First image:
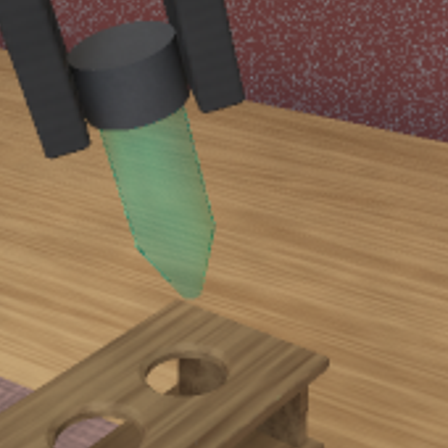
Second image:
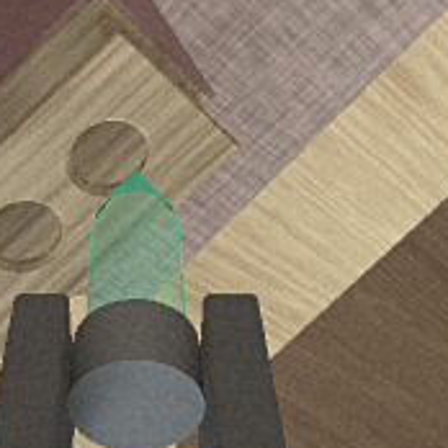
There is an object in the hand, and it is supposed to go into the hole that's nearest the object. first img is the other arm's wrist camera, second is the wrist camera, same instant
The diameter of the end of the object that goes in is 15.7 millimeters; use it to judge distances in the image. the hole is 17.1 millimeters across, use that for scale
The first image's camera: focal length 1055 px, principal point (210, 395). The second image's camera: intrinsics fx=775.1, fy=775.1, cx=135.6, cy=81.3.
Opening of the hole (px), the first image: (186, 368)
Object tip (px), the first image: (192, 293)
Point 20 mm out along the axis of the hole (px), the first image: (182, 283)
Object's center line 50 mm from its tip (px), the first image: (124, 57)
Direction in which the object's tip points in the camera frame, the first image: [0.22, 0.74, 0.63]
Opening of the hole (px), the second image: (110, 158)
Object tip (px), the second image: (136, 180)
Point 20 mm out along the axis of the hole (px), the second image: (129, 212)
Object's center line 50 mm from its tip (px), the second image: (136, 394)
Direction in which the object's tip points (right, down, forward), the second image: [0.00, -0.48, 0.87]
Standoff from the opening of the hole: 15.2 mm
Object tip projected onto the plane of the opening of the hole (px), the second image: (121, 141)
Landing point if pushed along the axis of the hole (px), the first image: (194, 357)

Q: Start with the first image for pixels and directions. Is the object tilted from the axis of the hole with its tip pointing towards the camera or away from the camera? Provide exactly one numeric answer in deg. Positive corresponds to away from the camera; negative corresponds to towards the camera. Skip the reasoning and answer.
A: 4.4

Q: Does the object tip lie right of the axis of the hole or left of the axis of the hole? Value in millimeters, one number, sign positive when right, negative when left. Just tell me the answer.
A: 1.8

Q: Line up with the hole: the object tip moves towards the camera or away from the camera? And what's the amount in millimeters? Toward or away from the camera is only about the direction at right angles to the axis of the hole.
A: Towards, 4.2 mm

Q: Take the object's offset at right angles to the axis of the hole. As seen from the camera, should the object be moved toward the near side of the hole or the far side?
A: near

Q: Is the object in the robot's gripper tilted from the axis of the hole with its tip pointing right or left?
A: Right

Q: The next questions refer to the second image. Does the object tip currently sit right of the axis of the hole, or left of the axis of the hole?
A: Right
